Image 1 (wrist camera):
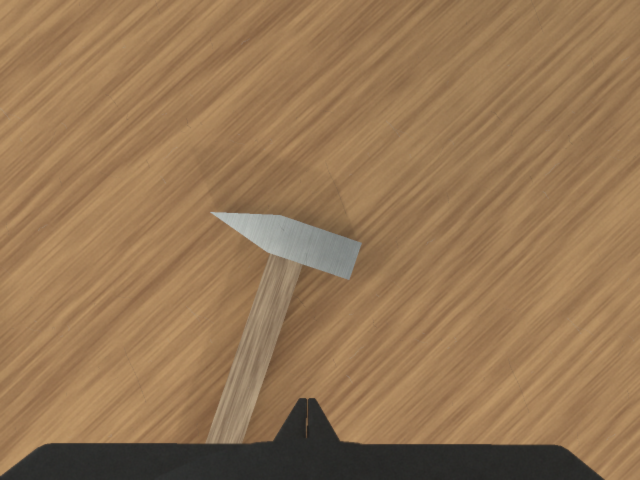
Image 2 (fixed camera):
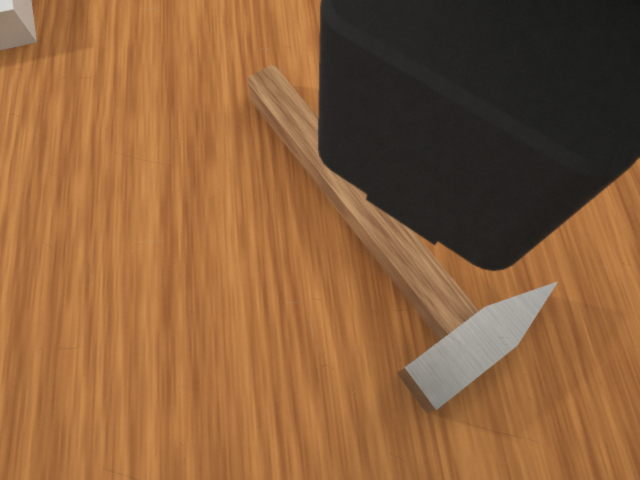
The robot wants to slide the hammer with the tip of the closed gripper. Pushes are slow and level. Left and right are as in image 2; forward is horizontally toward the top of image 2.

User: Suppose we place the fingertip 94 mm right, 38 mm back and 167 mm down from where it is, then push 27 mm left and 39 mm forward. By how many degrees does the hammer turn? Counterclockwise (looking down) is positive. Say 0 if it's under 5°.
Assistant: 25
